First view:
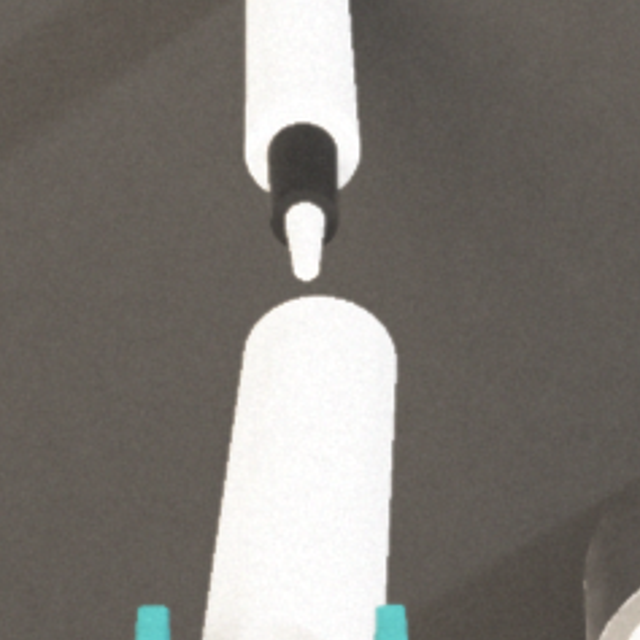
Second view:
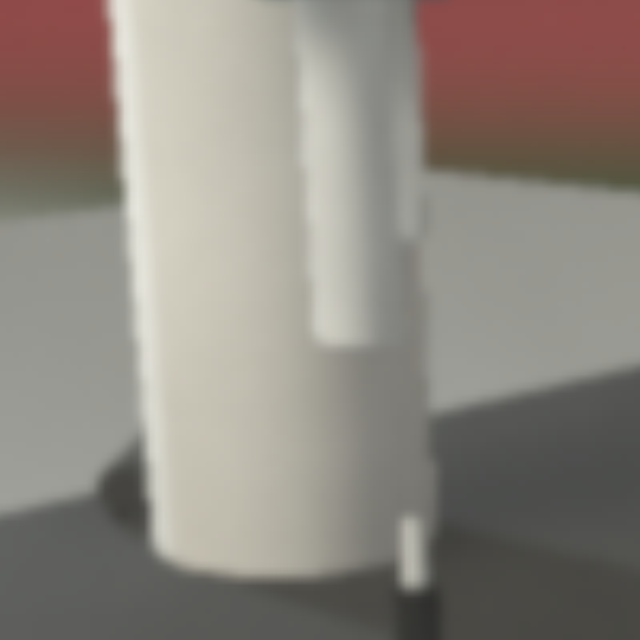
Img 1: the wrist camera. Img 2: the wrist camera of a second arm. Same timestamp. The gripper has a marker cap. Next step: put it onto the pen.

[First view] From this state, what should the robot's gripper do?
Tilt the marker cap's tail end 4 degrees right, pivoting on its leading end. Shift the marker cap 1 mm left and 5 mm to the far side. Then guide it straight on.
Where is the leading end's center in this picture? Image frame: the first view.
(320, 360)
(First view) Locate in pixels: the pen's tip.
(306, 269)
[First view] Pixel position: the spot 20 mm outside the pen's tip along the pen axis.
(311, 410)
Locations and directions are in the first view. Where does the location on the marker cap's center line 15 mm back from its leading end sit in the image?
(308, 485)
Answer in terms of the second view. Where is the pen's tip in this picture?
(412, 518)
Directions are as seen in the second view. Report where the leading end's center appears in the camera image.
(362, 341)
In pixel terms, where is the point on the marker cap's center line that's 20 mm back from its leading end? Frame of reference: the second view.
(353, 167)
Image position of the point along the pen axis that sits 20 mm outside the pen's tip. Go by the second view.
(404, 349)
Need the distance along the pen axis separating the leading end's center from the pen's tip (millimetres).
21 mm
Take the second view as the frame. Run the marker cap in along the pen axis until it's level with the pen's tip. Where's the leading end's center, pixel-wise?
(371, 518)
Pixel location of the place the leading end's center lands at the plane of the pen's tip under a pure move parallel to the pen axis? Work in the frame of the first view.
(314, 214)
